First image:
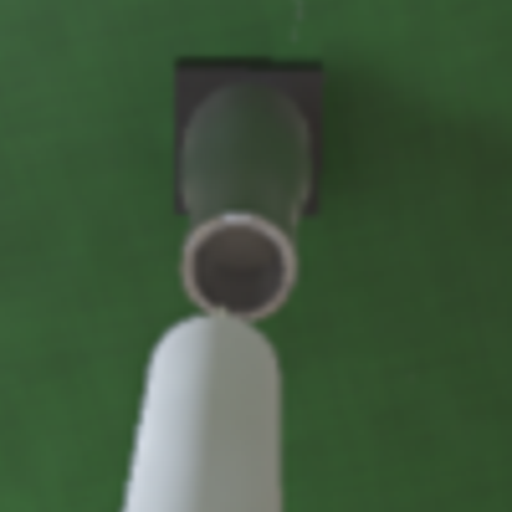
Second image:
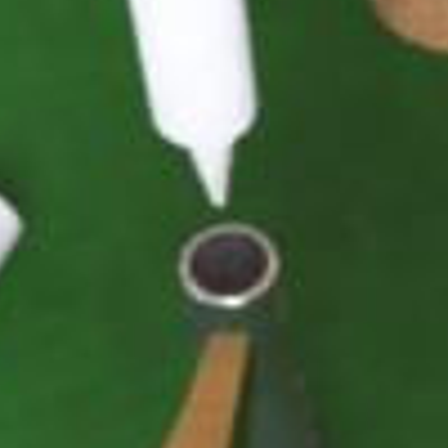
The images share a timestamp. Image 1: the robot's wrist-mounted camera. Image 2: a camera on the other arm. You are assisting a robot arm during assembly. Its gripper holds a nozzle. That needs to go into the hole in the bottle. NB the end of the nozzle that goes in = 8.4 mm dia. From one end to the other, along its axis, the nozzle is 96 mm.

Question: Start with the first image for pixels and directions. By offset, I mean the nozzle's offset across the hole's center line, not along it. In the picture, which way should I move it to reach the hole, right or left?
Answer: right
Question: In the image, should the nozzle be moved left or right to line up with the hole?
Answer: Right
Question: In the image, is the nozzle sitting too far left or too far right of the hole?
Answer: Left
